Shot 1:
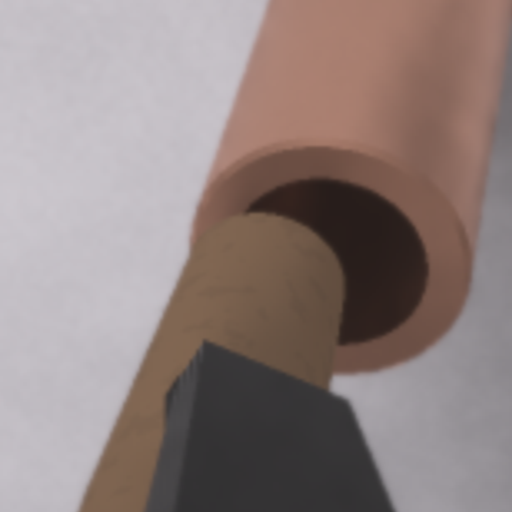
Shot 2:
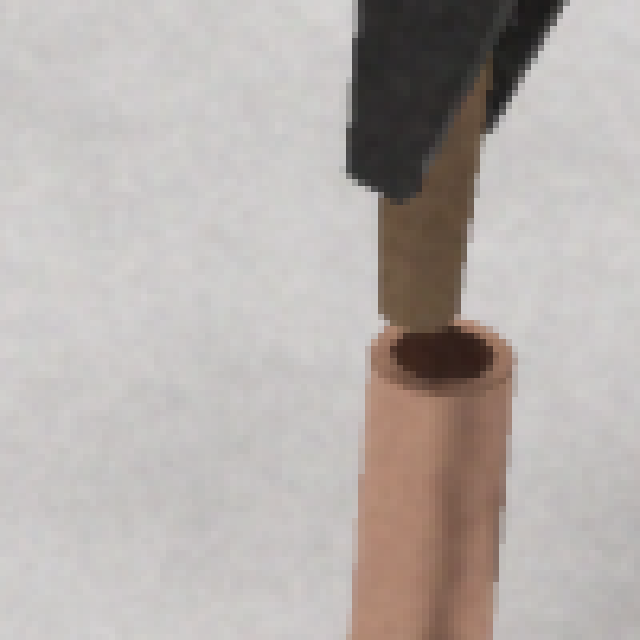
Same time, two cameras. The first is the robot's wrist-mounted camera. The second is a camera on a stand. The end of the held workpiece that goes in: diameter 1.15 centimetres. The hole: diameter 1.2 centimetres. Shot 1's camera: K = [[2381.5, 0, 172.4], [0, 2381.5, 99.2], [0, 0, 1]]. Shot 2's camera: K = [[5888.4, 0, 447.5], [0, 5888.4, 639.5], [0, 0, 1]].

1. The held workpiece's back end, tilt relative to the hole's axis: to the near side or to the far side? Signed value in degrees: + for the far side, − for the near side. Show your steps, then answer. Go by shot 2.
Leading end at [418, 310]
10 mm back along its center line: [424, 236]
If it were straight, that would be at [424, 236]
The difference has a component of 0.0 px to the near side
At about 4.65 px/mm, that's 0.0 / 4.65 = 0.0 mm
Its back end leans asin(0.0 / 10) = 0° that way
So: 0
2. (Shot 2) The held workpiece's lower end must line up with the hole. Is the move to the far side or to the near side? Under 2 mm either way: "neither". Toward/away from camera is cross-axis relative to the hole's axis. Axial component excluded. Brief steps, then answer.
Shot 2: leading end at [418, 310], hole at [442, 353]
Shot 1: leading end at [264, 281], hole at [328, 263]
Let g be the gap along the axis, d the offset away from shot 2's camera, and s the offset to the right in shot 2
s ≈ -3.2 mm
In shot 2 it looks 4.6 mm out along the axis: 0.84 g + 0.54 d = 4.6
In shot 1 it looks 1.9 mm out along the axis: 0.57 g - 0.81 d - 0.12 s = 1.9
Solving: g = 4.6 mm, d = 1.4 mm
So: neither
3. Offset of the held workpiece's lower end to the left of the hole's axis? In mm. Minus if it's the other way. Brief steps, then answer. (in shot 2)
Leading end at [418, 310], hole at [442, 353]
Gap along the axis ≈ 4.6 mm
Pushed straight in, it lands at [415, 345]
Its miss has a component of 27.5 px left
Scale that way ≈ 8.72 px/mm
Offset = 27.5 / 8.72 = 3.2 mm
So: 3.2
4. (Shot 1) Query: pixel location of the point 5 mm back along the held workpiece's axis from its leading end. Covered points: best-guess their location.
[250, 331]
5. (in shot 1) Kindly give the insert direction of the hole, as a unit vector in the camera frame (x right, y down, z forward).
[0.19, -0.50, 0.85]
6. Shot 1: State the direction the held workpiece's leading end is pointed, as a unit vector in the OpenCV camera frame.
[0.19, -0.50, 0.85]
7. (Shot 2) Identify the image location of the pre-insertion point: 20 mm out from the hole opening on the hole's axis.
[454, 204]
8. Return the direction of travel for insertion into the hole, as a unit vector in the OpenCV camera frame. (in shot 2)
[-0.07, 0.81, 0.58]
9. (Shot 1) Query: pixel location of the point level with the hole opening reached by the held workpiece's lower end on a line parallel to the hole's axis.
[277, 237]
